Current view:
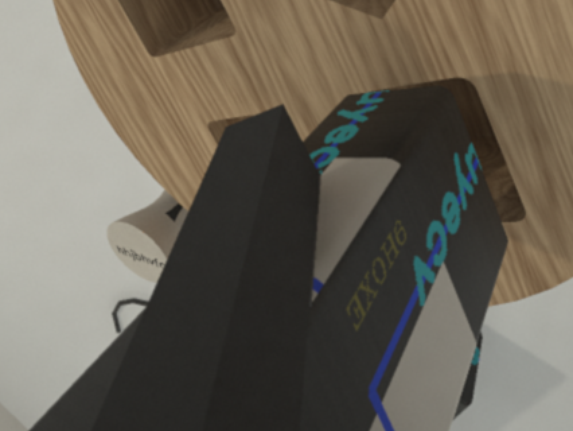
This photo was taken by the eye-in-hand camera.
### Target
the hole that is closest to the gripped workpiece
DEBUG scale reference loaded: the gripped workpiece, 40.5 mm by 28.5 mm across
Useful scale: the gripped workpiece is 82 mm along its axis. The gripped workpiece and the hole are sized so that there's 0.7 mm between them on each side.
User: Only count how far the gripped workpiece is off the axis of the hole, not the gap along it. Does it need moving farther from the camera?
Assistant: Yes.
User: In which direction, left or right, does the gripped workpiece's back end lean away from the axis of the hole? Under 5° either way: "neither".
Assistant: left
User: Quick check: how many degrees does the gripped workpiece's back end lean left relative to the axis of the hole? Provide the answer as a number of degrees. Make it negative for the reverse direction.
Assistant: 7
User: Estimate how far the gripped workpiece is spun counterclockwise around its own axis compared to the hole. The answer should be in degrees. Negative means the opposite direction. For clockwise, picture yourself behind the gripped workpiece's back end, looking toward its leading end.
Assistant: 0
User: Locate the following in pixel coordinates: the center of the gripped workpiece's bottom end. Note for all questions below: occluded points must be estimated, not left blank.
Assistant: [423, 167]
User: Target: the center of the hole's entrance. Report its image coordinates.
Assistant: [442, 156]
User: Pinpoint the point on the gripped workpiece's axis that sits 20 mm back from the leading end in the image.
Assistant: [385, 232]
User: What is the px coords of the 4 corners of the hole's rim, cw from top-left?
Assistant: [357, 93], [471, 74], [530, 222], [418, 222]
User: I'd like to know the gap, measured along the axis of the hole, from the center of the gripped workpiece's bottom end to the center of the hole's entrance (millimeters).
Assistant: 11
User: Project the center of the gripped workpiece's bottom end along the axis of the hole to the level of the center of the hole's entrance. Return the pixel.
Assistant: [434, 137]
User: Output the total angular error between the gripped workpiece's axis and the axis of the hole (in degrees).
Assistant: 7
